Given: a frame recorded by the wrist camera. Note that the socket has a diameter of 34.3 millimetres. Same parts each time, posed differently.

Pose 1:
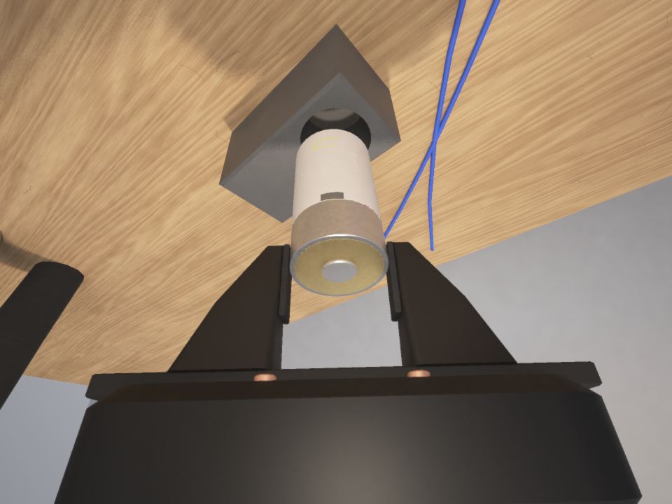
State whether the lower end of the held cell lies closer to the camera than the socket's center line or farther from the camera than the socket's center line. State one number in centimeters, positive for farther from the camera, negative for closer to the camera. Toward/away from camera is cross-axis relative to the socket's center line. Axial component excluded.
-0.15
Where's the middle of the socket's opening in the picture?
(335, 140)
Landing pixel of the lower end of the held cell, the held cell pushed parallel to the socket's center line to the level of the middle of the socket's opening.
(332, 138)
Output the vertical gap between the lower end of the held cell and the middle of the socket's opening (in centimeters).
1.78

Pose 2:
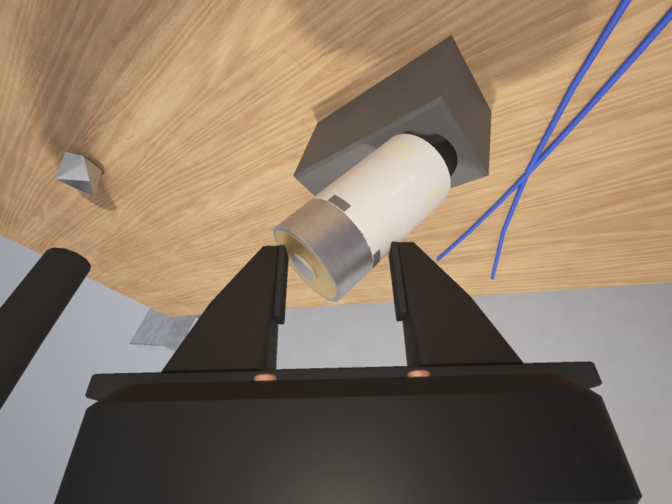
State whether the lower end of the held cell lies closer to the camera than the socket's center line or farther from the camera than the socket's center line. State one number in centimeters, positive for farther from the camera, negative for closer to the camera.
-1.10
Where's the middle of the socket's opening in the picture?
(418, 161)
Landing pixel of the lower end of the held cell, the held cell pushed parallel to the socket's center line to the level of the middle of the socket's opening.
(421, 142)
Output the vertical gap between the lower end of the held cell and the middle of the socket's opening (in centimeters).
1.82

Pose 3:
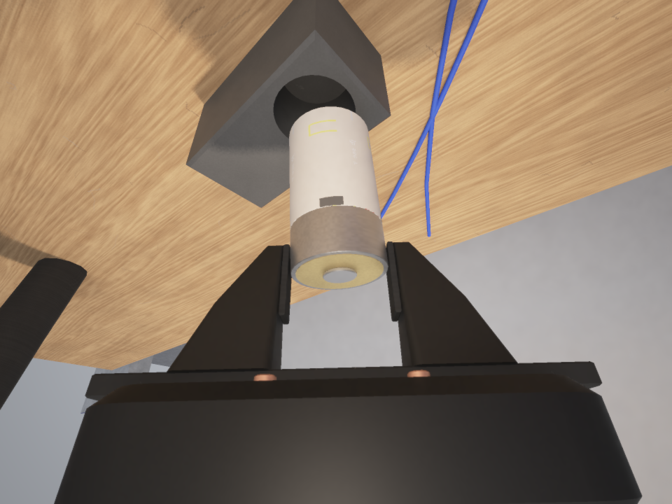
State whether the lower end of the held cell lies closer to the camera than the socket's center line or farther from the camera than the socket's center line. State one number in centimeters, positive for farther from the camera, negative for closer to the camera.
+0.50
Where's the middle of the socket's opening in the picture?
(314, 114)
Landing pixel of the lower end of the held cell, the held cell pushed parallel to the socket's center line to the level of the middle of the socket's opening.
(328, 125)
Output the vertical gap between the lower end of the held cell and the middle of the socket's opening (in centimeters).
0.86

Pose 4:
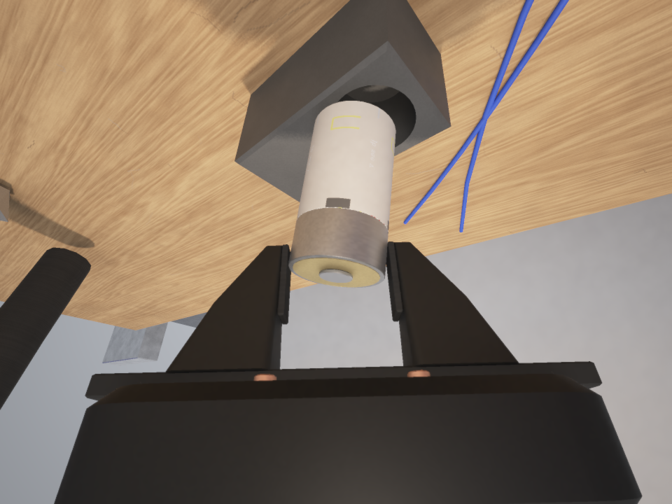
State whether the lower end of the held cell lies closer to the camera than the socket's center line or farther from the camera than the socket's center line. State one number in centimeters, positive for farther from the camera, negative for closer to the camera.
+0.13
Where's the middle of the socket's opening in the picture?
(372, 122)
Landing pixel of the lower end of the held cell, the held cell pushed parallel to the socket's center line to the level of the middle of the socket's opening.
(354, 125)
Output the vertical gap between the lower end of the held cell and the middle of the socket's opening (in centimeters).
0.38

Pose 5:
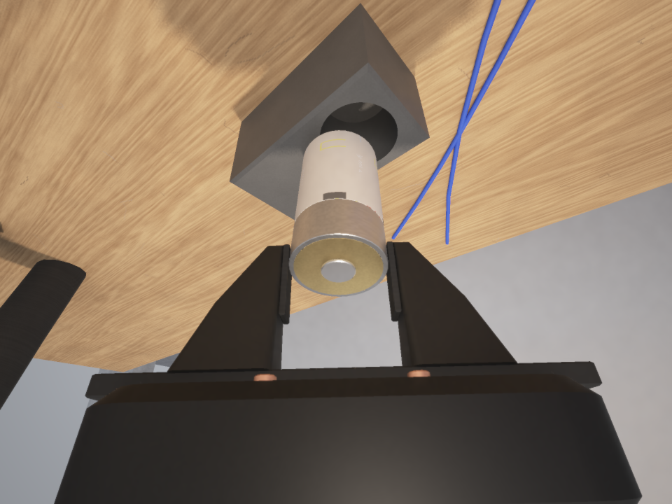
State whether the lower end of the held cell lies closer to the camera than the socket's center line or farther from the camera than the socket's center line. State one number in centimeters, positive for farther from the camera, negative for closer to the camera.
+0.80
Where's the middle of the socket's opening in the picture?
(358, 137)
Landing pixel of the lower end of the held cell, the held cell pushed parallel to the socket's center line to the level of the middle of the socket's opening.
(339, 153)
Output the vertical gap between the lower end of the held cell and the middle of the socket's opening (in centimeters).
0.71

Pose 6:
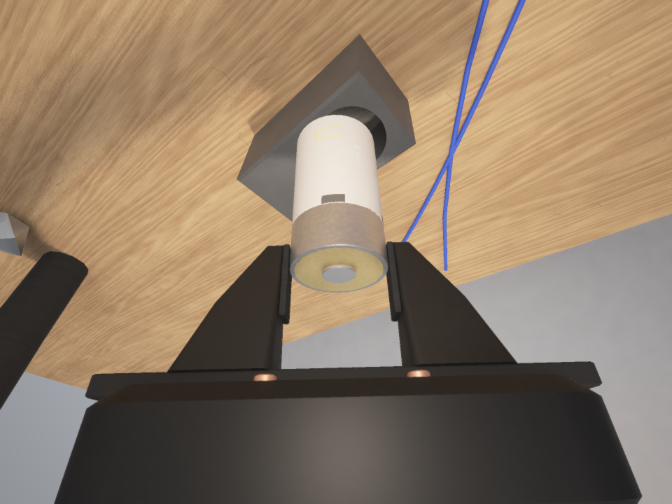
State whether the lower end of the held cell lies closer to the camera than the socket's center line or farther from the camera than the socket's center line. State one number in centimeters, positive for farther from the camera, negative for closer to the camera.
-0.94
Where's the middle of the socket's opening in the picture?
(351, 139)
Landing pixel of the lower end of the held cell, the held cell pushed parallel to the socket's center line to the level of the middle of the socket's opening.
(338, 121)
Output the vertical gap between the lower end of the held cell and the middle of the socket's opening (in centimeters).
2.30

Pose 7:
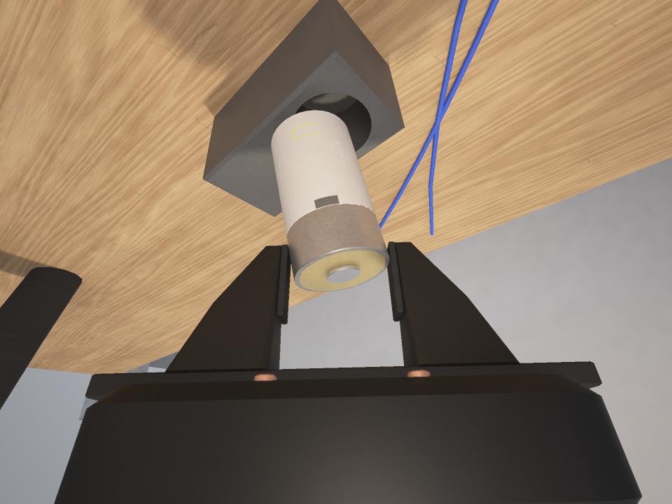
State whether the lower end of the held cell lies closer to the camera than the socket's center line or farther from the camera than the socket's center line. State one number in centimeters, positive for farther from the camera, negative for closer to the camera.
+0.05
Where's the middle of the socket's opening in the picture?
(331, 129)
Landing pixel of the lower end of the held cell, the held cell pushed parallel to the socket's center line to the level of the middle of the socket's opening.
(310, 131)
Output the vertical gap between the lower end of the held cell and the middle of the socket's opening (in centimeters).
0.73
